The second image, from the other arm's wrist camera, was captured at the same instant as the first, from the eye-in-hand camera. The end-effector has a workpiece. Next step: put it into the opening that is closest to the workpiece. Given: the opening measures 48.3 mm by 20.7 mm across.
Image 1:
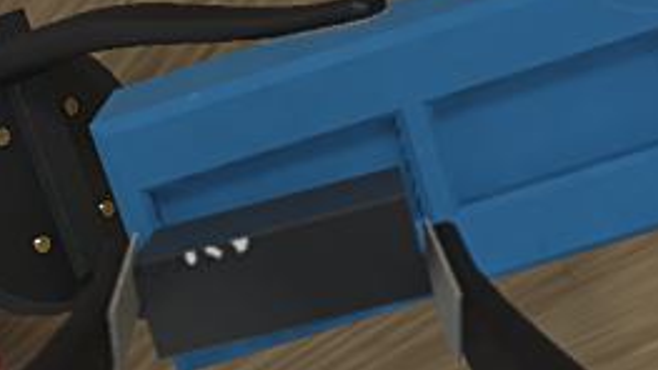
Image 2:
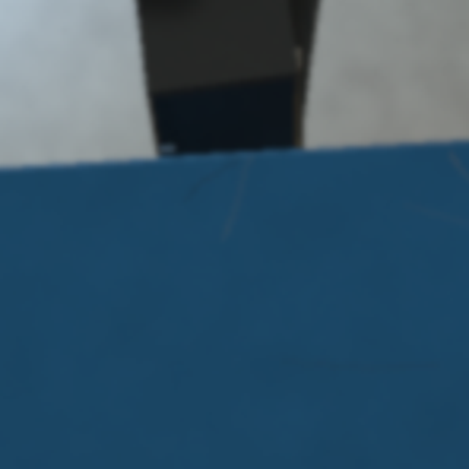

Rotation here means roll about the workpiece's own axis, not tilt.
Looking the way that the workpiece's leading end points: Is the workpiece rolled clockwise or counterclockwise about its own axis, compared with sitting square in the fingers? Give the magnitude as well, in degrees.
13° counterclockwise
